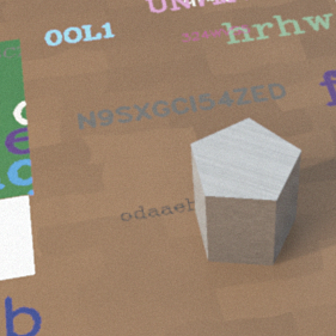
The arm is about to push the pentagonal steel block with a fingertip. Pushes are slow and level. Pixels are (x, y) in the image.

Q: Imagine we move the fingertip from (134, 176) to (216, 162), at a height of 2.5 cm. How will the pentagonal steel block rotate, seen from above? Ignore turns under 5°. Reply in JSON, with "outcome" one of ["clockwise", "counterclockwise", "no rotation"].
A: {"outcome": "clockwise"}
